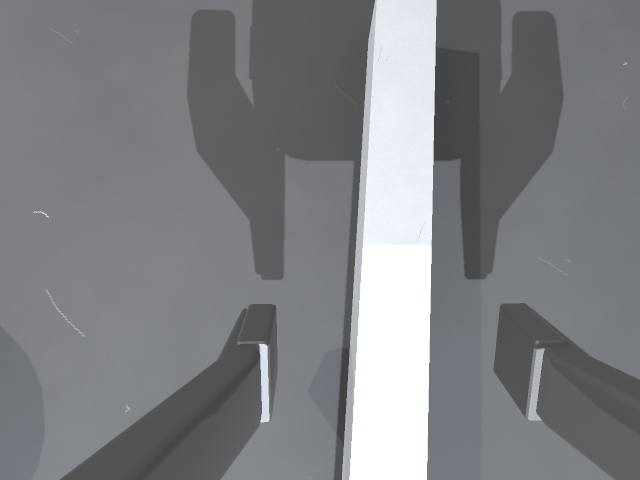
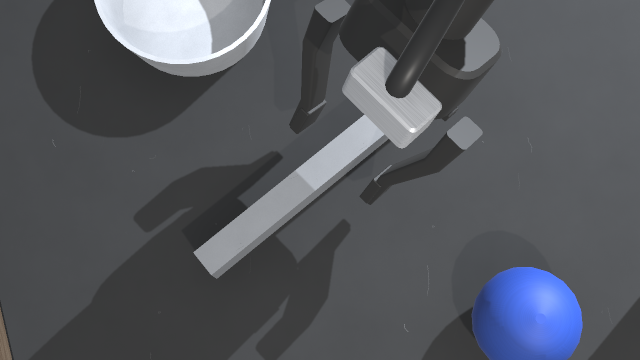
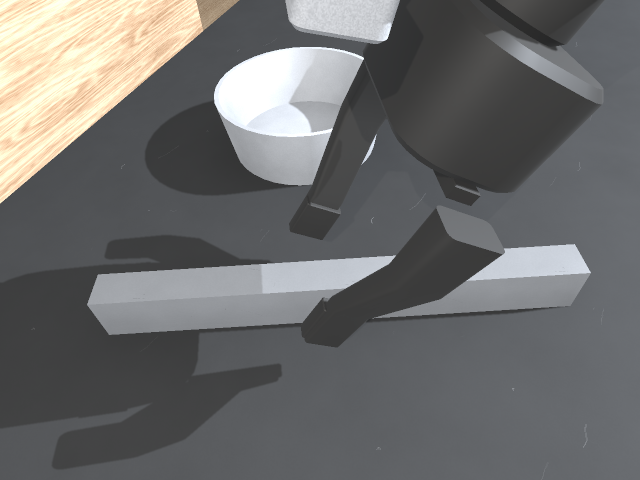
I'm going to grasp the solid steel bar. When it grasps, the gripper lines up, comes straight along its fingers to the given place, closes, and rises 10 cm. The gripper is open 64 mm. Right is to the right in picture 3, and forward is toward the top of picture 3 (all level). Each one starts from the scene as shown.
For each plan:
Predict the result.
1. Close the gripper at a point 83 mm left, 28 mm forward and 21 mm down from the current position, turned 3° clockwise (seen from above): A finger hits the solid steel bar on the way in.
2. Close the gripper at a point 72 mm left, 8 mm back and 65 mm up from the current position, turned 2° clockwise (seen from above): The fingers miss it, and close on air.
